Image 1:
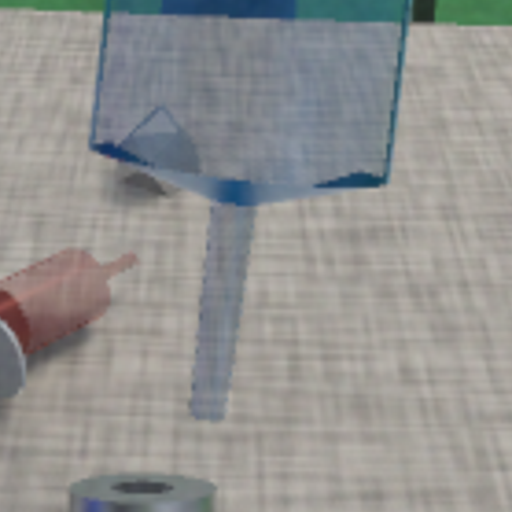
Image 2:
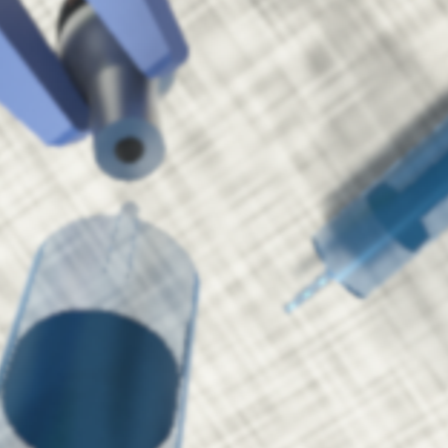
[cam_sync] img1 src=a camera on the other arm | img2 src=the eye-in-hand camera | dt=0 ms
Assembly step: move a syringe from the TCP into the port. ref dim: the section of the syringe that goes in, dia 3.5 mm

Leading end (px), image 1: [206, 416]
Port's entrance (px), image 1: [142, 487]
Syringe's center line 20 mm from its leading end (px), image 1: [238, 167]
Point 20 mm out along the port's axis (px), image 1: [142, 225]
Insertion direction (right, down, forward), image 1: [0.00, 0.98, -0.18]
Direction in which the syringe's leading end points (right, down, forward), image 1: [-0.12, 0.99, -0.07]
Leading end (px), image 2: [129, 208]
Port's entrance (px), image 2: [129, 150]
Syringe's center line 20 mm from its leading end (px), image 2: [114, 285]
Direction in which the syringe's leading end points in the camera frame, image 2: [0.20, -0.38, 0.90]
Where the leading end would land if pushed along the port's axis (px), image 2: [128, 192]
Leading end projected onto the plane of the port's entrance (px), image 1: [206, 473]
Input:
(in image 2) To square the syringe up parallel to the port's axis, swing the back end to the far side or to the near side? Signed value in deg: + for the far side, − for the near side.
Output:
1
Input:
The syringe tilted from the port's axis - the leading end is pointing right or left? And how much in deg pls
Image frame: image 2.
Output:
9° right
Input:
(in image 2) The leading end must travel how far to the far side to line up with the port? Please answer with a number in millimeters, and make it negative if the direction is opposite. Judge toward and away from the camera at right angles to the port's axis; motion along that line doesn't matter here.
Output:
-7.5
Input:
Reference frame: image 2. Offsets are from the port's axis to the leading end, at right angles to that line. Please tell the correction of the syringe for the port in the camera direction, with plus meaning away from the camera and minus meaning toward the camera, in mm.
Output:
-7.5 mm
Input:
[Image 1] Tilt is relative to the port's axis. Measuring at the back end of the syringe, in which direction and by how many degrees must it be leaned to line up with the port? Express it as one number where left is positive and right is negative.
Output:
+7°
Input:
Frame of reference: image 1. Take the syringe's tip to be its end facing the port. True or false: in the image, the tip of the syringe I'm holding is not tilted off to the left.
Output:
False
